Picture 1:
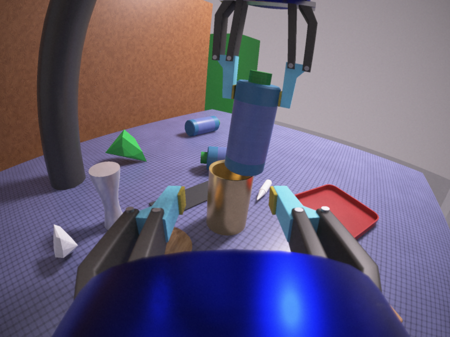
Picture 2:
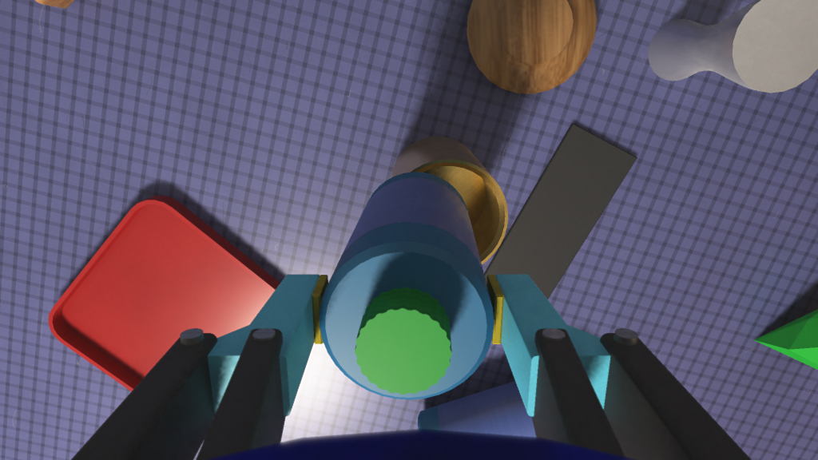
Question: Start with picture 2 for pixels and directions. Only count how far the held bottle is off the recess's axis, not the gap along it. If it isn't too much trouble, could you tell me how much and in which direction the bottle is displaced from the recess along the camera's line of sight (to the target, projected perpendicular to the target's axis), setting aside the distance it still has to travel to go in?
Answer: 3.0 mm toward the camera

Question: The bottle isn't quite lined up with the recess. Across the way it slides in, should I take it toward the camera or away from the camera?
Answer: away

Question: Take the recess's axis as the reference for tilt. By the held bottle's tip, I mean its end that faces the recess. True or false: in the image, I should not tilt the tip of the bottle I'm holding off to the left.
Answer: False

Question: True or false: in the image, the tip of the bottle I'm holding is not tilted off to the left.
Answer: True

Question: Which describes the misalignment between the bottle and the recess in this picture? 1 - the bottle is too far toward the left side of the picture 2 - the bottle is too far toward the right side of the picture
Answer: 1
